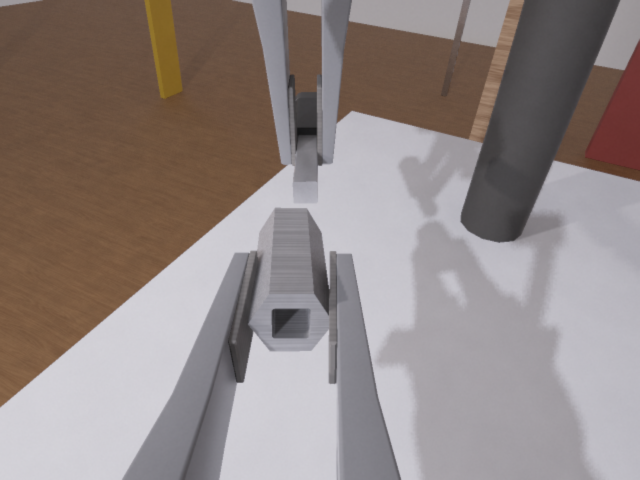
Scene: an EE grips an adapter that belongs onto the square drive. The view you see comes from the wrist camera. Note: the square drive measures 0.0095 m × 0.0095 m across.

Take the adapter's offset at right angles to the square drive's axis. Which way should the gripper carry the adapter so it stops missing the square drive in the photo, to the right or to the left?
It should carry it to the right.
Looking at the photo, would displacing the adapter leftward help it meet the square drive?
No
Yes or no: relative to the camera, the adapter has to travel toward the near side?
Yes
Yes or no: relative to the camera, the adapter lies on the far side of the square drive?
Yes
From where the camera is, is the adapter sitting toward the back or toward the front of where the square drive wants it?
back
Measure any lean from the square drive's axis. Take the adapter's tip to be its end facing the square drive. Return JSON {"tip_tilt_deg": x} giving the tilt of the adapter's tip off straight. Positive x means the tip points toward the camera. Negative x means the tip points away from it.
{"tip_tilt_deg": -5}
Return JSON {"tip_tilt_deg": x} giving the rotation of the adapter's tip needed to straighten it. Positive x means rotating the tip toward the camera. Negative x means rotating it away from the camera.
{"tip_tilt_deg": 5}
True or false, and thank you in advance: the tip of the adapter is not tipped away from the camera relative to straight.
False
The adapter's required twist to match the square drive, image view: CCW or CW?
CCW
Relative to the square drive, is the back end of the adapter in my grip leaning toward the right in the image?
Yes
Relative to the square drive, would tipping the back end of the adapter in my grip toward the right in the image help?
No
